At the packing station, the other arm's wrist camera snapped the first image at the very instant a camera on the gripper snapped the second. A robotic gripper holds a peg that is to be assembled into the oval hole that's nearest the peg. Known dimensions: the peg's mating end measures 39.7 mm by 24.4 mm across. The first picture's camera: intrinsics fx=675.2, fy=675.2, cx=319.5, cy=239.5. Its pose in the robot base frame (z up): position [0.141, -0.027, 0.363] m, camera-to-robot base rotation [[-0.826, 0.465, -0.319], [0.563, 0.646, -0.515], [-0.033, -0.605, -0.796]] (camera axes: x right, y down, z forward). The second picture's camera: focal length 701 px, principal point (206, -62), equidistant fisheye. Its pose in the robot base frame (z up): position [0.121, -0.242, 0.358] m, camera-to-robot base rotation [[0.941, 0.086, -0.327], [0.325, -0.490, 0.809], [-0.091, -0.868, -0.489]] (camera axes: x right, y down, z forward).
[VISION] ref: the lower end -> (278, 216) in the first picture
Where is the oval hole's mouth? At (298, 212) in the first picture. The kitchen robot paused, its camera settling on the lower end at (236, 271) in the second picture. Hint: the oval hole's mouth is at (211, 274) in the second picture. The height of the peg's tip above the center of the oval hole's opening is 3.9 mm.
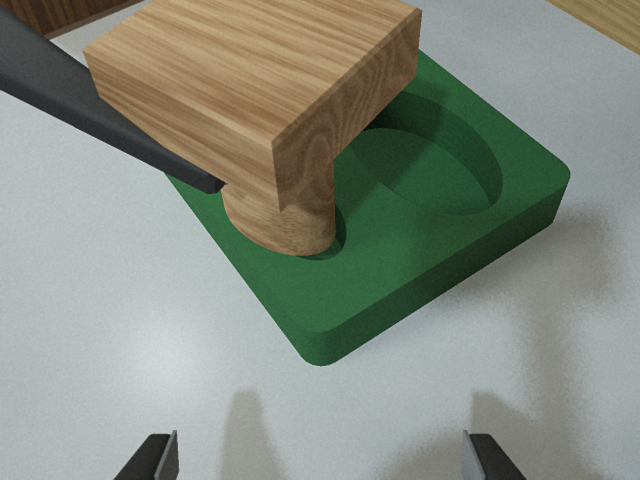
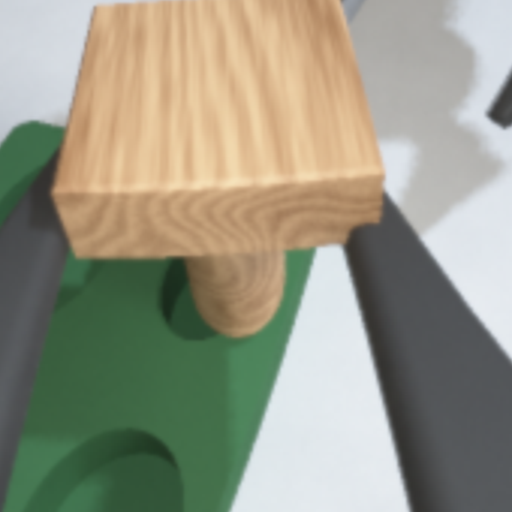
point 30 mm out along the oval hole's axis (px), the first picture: (292, 145)
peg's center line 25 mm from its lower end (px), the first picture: (271, 159)
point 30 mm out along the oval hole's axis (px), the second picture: (200, 206)
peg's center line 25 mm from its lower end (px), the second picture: (230, 213)
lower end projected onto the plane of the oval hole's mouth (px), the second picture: (237, 279)
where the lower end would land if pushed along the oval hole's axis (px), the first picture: (279, 223)

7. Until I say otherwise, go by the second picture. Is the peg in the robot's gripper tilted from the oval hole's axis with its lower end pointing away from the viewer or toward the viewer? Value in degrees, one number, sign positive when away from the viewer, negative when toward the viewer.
0.0

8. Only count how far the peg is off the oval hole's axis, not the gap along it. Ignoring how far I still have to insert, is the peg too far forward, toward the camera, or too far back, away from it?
It's too far forward.

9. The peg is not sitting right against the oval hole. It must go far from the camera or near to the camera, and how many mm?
Far from the camera, by 2.6 mm.

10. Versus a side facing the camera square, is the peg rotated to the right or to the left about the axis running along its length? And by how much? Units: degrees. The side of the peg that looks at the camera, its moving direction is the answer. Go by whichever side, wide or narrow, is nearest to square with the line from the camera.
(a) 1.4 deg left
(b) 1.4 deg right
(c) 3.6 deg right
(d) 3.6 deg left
d

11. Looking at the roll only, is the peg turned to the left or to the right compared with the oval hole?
right

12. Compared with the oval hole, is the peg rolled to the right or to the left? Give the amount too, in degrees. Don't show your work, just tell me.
right, 19.0 deg
